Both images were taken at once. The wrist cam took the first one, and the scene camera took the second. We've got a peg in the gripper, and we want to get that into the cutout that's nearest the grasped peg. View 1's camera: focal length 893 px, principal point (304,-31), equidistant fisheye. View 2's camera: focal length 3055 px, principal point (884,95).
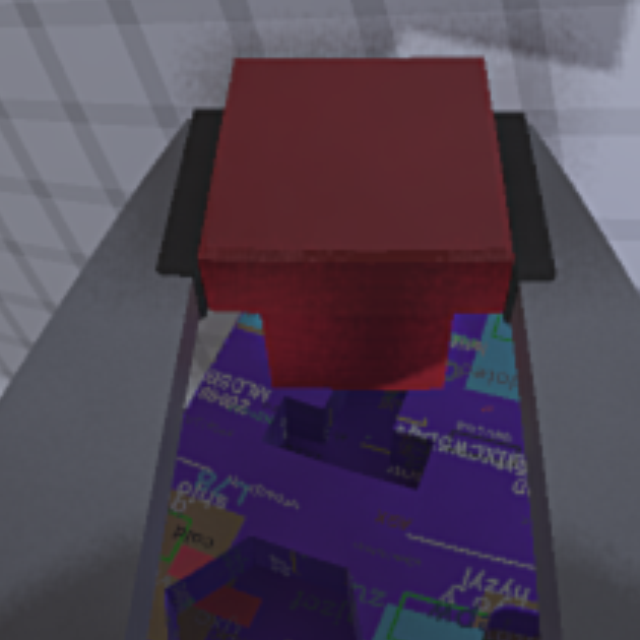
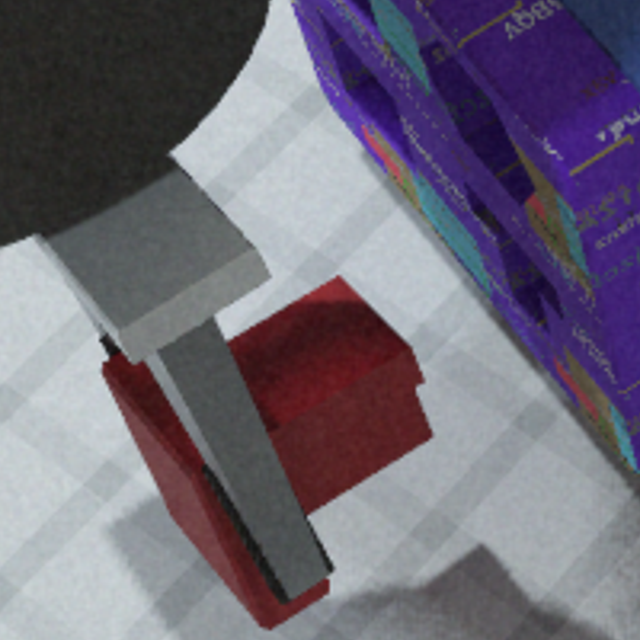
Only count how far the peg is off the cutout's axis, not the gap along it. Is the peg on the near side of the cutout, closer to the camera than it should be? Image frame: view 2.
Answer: Yes
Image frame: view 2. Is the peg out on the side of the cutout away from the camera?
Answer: No
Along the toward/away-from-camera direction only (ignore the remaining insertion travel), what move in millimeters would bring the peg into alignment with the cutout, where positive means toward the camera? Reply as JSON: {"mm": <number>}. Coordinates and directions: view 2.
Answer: {"mm": -1}
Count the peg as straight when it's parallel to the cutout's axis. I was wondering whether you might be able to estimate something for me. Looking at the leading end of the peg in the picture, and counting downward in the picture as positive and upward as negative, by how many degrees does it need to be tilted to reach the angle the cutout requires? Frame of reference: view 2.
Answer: -2°
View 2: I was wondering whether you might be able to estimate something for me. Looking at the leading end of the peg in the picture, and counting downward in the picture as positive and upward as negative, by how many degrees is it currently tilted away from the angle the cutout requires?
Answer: +2°
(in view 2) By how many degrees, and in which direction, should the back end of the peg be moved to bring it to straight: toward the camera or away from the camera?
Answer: 3°, away from the camera
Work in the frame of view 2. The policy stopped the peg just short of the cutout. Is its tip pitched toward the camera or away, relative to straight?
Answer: Its tip is pitched away from the camera.
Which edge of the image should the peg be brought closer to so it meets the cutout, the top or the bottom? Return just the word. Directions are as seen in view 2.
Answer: top
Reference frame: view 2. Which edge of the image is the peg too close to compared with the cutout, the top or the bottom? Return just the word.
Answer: bottom
